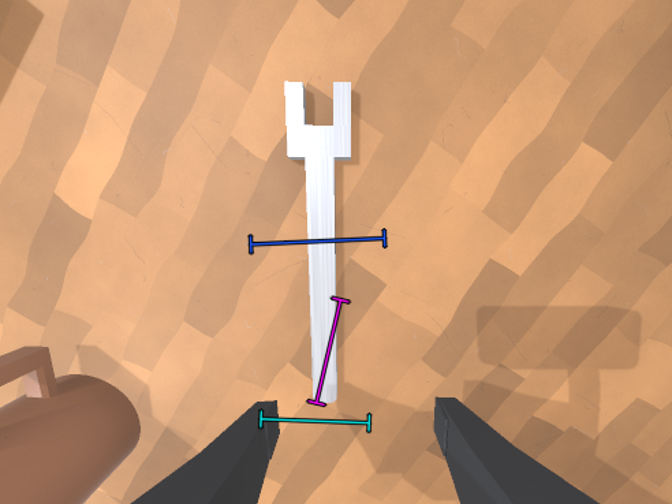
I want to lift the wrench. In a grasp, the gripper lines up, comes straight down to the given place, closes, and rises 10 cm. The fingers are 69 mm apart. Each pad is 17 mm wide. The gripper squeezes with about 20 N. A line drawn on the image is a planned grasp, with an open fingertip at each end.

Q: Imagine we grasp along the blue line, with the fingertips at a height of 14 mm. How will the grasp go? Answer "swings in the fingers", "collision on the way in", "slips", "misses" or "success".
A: misses
